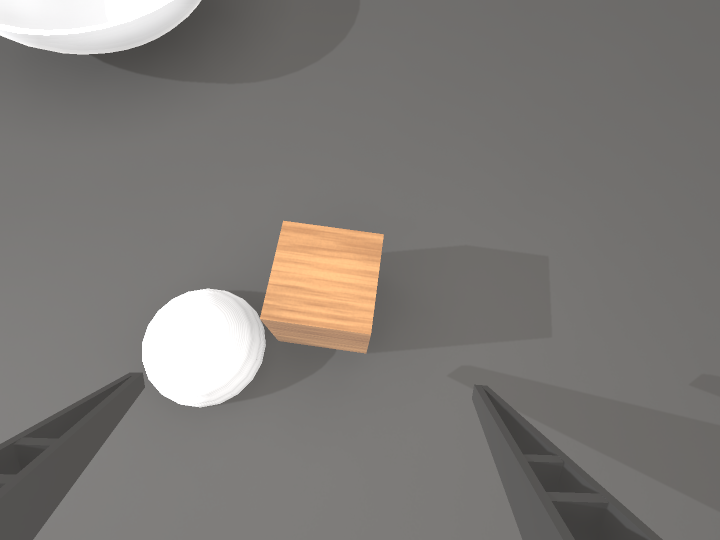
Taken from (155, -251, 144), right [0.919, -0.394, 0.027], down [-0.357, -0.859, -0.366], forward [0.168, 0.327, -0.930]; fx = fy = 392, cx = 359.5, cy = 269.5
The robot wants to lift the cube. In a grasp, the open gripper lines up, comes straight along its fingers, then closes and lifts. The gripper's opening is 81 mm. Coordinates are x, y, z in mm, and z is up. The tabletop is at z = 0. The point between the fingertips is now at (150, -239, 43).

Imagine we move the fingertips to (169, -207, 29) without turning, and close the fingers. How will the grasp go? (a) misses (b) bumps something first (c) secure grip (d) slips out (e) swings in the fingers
c

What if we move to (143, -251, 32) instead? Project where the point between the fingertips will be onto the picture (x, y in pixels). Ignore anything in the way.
(304, 441)

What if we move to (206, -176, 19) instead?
(396, 173)

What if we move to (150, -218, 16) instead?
(294, 332)
